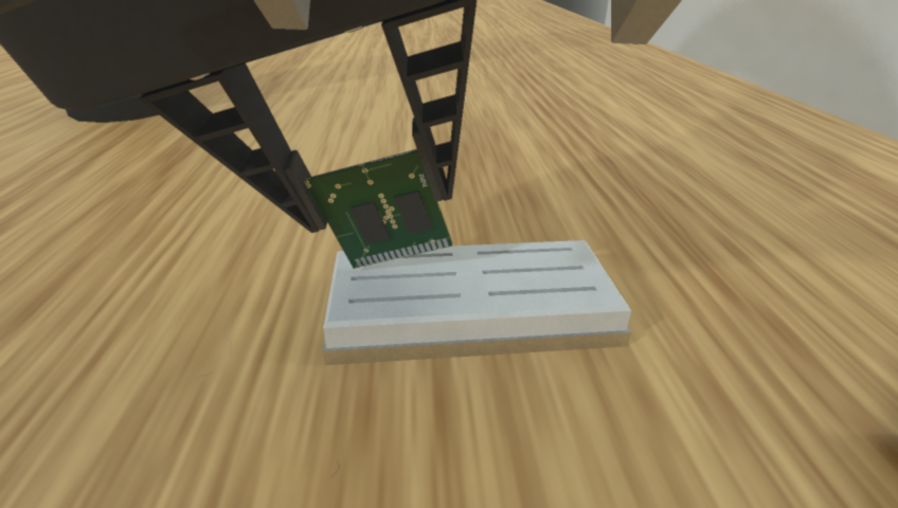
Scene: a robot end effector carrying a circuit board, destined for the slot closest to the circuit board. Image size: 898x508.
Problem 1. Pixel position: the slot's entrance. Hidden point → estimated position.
(404, 276)
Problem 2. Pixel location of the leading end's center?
(402, 256)
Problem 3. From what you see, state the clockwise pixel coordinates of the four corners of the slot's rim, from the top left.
(351, 276), (456, 271), (456, 275), (350, 280)
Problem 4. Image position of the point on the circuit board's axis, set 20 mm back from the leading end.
(381, 210)
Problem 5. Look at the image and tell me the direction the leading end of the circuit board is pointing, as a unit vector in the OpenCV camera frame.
[0.26, 0.71, 0.65]
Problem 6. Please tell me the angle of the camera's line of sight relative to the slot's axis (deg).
56°
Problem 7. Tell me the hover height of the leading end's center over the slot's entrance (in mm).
6 mm
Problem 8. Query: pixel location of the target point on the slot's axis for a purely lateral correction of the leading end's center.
(403, 259)
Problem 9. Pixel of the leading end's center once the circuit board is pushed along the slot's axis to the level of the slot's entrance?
(403, 272)
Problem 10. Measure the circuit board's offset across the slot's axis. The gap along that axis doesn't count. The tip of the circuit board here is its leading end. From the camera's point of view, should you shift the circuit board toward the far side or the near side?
The near side
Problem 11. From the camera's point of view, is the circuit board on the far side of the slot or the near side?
The far side
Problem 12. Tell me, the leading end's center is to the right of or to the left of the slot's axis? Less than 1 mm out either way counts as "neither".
neither
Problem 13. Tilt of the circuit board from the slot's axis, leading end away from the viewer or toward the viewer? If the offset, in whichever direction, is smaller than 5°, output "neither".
Away
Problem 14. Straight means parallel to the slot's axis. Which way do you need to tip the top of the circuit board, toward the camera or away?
away
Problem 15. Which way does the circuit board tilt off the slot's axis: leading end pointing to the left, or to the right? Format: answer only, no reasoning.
Right
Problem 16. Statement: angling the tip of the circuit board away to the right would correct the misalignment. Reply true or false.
false
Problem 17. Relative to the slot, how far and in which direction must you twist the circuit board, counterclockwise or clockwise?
Twist it 5° counterclockwise.
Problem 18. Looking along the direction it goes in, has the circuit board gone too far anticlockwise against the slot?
No
